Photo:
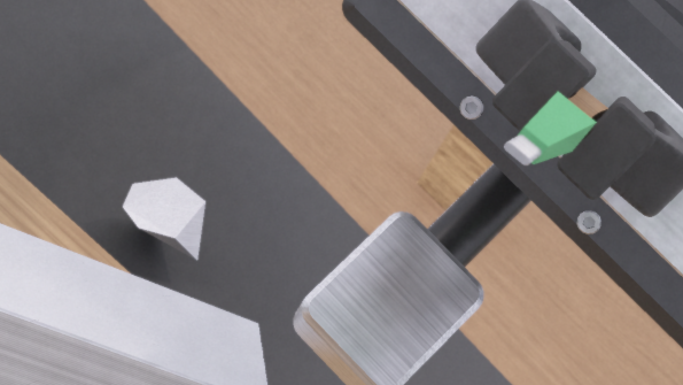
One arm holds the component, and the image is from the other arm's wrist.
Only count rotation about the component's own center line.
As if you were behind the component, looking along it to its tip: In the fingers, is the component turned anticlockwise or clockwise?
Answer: Clockwise

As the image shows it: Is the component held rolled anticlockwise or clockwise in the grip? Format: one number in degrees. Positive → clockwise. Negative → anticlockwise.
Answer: -5

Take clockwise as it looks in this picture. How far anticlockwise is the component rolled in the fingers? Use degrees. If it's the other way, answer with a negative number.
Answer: 5
